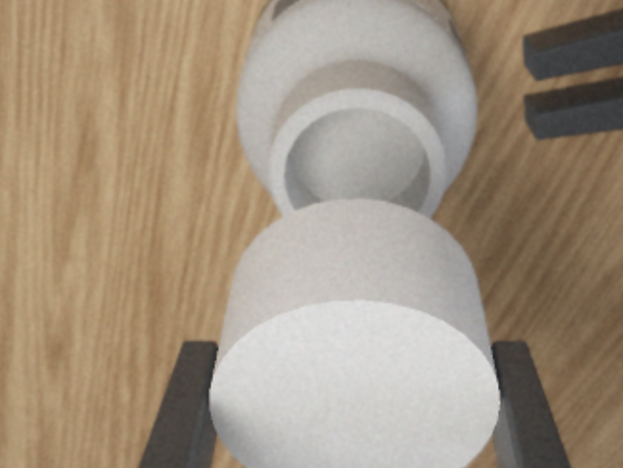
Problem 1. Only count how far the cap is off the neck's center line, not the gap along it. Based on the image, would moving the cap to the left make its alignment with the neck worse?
Yes

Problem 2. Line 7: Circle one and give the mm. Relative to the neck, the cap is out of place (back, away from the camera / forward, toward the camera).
Back, away from the camera, 4.1 mm

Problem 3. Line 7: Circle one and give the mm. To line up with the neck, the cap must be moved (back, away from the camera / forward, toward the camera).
Forward, toward the camera, 4.1 mm

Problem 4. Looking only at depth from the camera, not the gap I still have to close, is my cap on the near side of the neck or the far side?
It's on the far side.
